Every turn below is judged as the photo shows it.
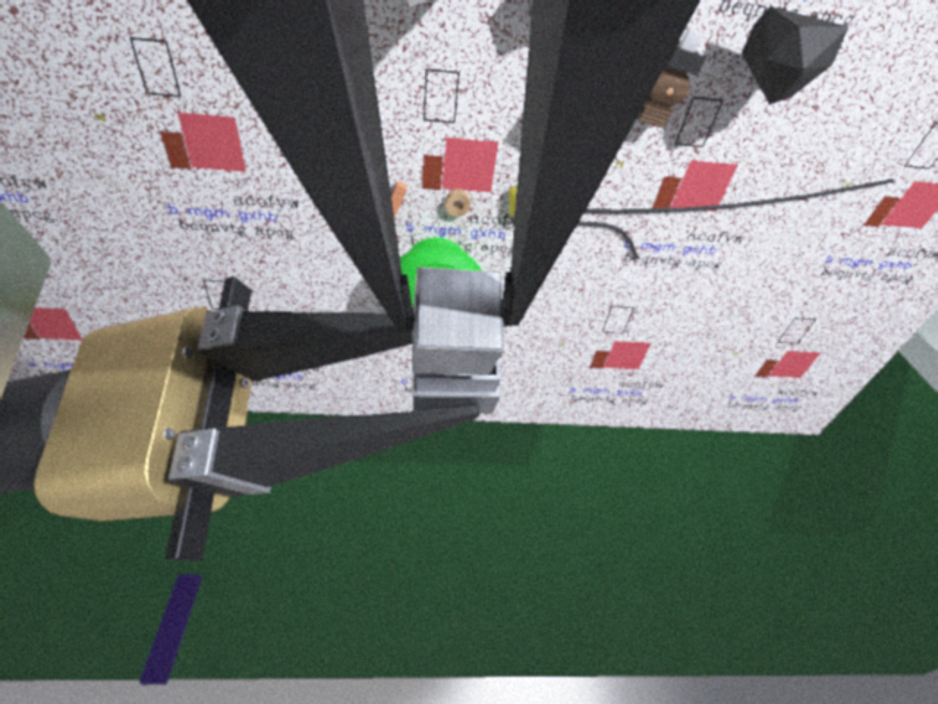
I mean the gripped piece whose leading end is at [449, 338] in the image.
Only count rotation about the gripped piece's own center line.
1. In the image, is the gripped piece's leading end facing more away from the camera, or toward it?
Away
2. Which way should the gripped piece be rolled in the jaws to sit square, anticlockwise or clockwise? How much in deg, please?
Anticlockwise, 2 degrees
